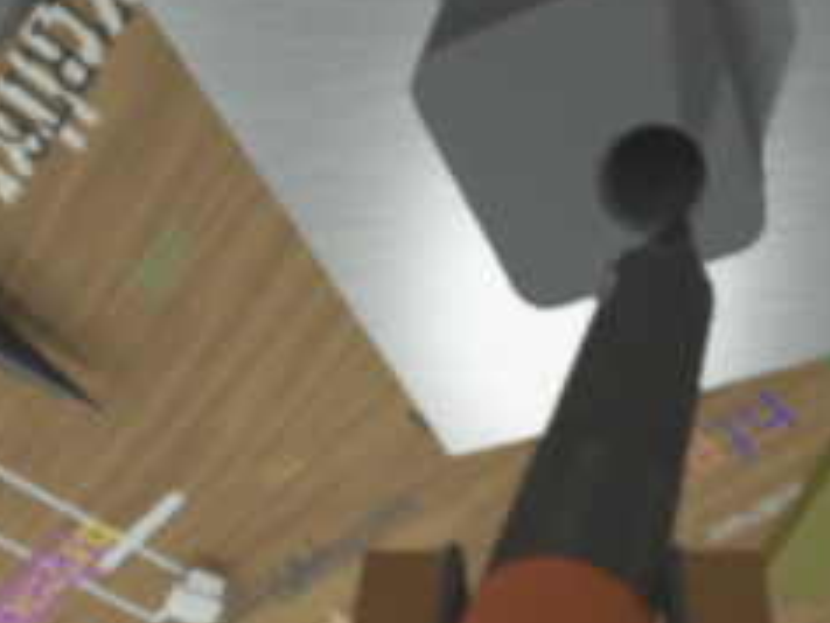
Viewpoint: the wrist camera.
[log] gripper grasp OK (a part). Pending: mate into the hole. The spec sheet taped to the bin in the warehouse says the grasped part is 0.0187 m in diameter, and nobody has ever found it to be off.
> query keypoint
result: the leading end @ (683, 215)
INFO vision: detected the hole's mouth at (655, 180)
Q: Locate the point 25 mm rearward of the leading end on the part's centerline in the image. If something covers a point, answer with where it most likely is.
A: (668, 264)
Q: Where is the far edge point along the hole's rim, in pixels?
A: (653, 228)
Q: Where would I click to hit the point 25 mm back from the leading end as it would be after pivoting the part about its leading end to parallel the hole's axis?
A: (680, 292)
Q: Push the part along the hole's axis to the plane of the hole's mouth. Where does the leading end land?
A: (684, 195)
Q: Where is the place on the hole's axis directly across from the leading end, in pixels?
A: (654, 200)
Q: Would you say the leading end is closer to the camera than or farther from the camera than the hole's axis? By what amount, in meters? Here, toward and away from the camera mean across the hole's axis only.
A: 0.0028 m farther
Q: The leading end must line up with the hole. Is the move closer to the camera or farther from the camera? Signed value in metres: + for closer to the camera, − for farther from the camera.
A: 0.0028
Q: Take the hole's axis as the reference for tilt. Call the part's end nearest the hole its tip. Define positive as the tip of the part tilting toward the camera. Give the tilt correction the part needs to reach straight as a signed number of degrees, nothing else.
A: 12
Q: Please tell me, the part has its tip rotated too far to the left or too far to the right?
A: Too far to the right.
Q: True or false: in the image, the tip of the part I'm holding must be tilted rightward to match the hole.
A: False
